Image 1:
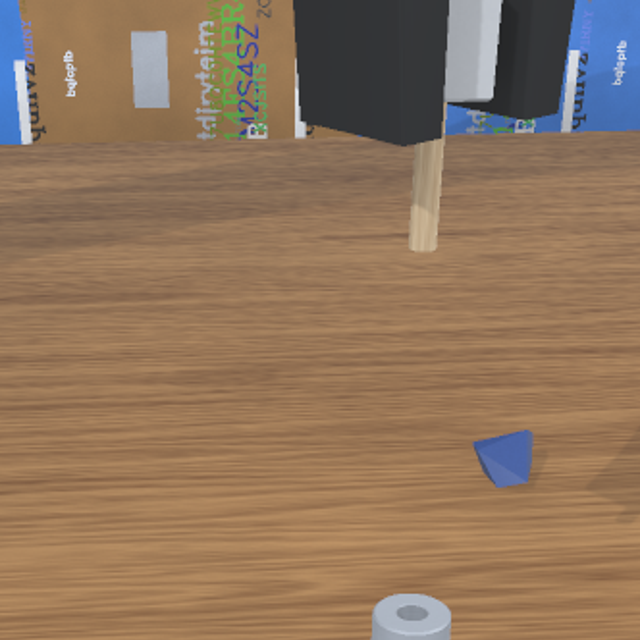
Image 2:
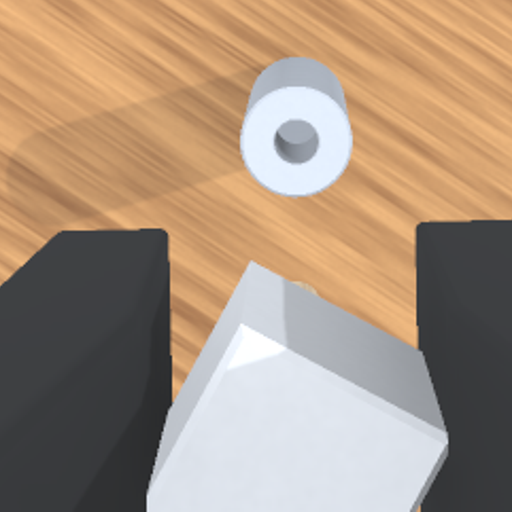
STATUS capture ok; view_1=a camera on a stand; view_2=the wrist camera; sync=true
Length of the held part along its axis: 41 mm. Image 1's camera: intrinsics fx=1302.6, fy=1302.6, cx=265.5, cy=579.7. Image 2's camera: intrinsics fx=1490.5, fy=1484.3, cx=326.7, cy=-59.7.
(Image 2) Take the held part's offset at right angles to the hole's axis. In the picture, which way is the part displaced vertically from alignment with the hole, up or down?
Down
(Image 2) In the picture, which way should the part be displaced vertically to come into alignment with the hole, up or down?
Up
